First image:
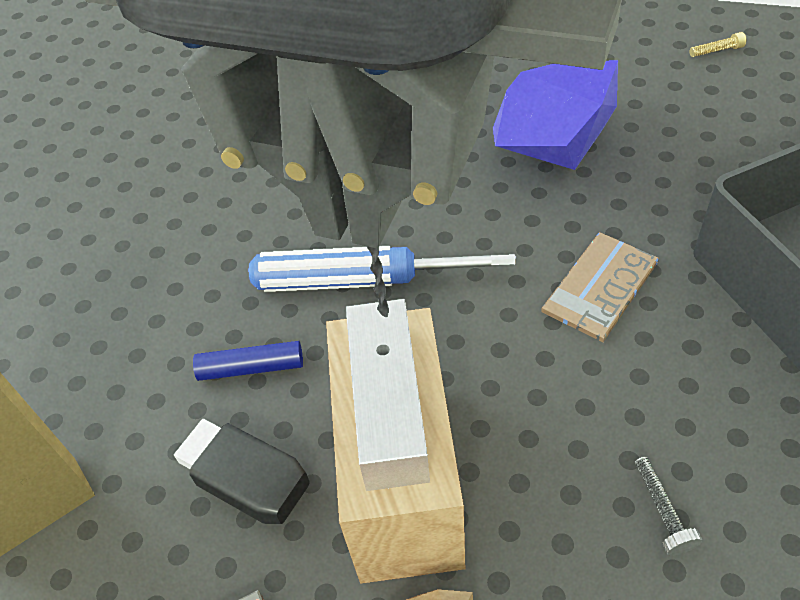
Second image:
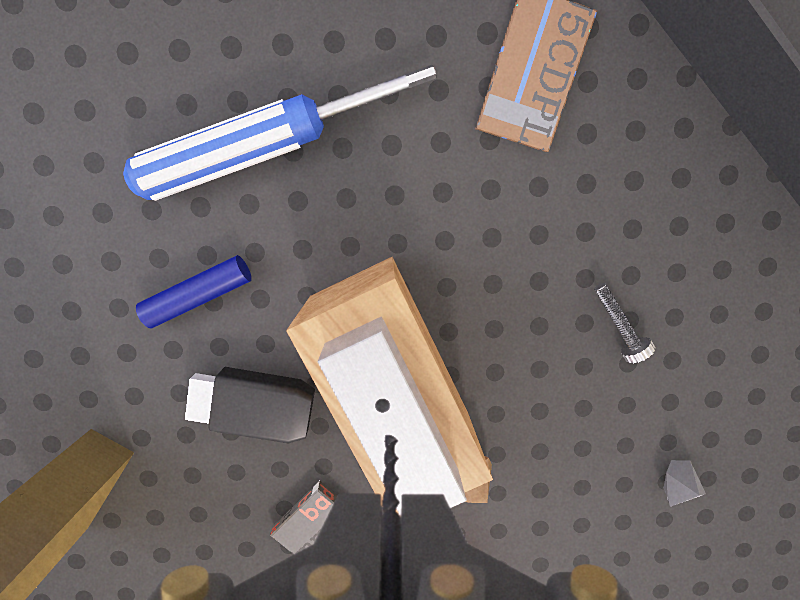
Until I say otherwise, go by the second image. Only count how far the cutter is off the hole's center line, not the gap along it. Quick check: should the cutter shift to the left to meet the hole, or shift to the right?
It should shift to the left.
